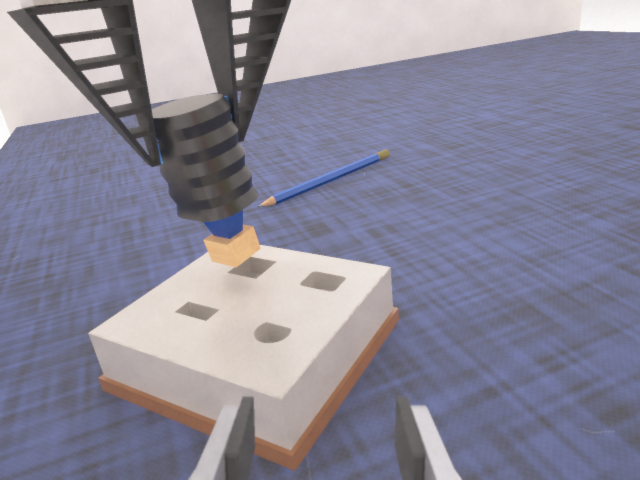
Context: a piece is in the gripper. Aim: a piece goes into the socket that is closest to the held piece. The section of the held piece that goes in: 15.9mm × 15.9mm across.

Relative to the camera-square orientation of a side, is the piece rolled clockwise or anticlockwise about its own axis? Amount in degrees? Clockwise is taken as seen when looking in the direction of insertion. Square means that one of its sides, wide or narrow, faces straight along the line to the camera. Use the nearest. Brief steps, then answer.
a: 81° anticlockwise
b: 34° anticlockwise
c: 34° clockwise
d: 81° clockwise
Across its tip, its midline runs from [224, 264] to [248, 247]
Square to the camera, that would run from [220, 261] to [252, 249]
So it's rolled about 34° anticlockwise
Answer: b

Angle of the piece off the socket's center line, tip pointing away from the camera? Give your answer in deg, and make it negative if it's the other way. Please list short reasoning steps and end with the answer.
Tip at [236, 255]
50 mm back along its center line: [198, 150]
If it were straight, that would be at [214, 146]
The difference has a component of 0.4 px nearer to the camera
At about 0.62 px/mm, that's 0.4 / 0.62 = 0.6 mm
Its tail end leans asin(0.6 / 50) = 1° that way, so its tip points further from the camera
Answer: 1

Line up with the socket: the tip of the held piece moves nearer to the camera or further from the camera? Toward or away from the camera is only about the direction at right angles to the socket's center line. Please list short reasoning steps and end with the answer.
Tip at [236, 255], socket at [252, 267]
Gap along the axis ≈ 8.8 mm
Pushed straight in, it lands at [240, 272]
Its miss has a component of 3.2 px nearer to the camera
Scale that way ≈ 1.03 px/mm
Offset = 3.2 / 1.03 = 3.1 mm
Answer: further

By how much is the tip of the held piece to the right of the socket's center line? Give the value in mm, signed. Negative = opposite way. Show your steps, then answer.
Tip at [236, 255], socket at [252, 267]
Gap along the axis ≈ 8.8 mm
Pushed straight in, it lands at [240, 272]
Its miss has a component of 13.1 px to the left
Scale that way ≈ 2.23 px/mm
Offset = 13.1 / 2.23 = 5.9 mm
Answer: -5.9

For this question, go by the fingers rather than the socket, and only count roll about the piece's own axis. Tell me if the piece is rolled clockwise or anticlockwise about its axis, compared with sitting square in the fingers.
anticlockwise

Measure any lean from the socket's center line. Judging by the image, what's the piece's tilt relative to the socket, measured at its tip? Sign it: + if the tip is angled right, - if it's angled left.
7°

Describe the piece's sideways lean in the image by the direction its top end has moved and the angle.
Left, 7°

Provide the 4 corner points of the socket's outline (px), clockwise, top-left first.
[227, 272], [248, 256], [277, 261], [256, 278]

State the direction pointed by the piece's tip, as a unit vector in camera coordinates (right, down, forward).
[0.23, 0.86, 0.46]

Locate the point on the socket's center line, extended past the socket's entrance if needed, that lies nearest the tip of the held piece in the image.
[249, 250]

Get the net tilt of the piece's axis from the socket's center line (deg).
7
